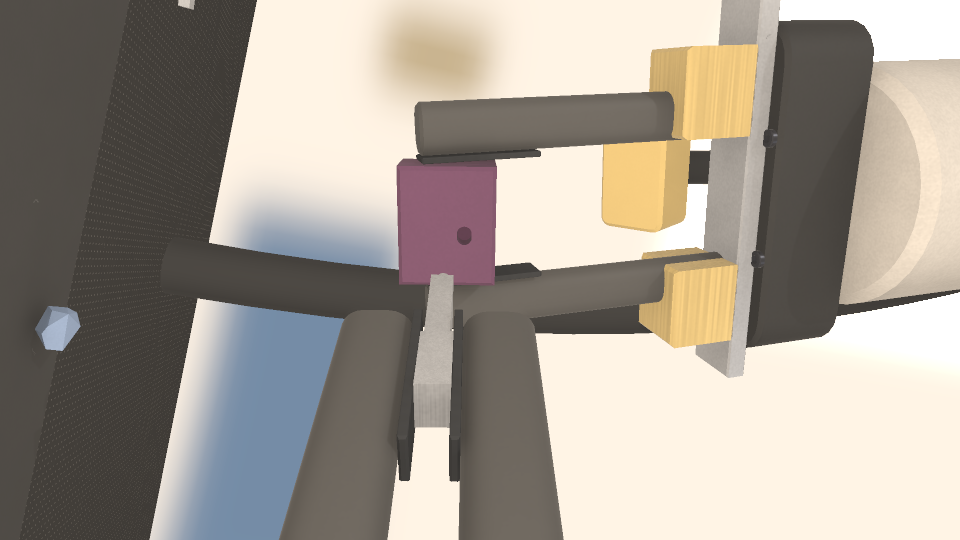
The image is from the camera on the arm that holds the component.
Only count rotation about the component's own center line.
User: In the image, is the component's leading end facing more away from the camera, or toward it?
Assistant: away
